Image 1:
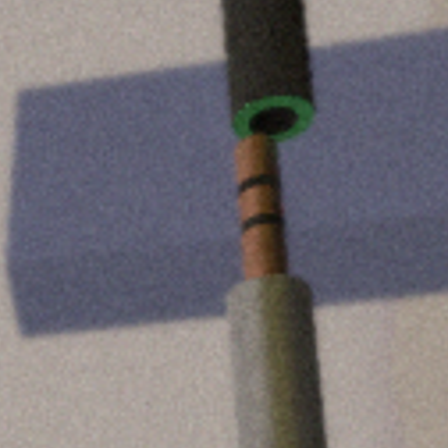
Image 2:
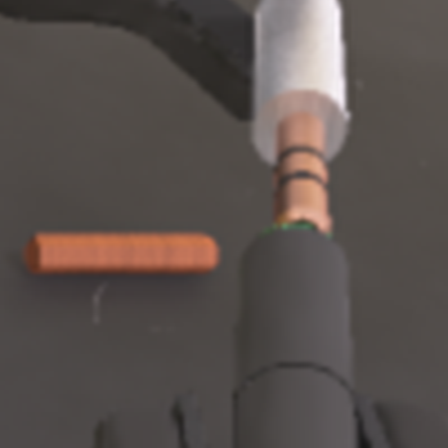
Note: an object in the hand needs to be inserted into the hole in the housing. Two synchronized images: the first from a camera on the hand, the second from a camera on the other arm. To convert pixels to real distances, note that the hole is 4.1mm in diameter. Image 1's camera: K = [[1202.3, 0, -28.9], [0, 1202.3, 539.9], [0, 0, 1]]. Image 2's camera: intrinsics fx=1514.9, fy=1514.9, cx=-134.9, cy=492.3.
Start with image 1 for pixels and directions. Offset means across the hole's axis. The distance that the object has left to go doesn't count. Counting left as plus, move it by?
-1.5 mm
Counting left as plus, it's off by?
1.5 mm
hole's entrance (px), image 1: (273, 120)
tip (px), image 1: (255, 141)
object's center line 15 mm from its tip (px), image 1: (269, 306)
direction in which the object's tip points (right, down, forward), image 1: [-0.01, -0.96, 0.28]
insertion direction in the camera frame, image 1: [-0.01, -0.96, 0.28]
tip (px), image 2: (301, 234)
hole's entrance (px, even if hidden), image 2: (291, 267)
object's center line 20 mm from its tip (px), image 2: (298, 91)
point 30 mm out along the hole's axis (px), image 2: (289, 59)
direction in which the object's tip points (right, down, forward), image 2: [-0.20, 0.67, -0.72]
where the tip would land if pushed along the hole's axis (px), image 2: (301, 248)
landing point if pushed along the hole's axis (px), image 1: (254, 123)
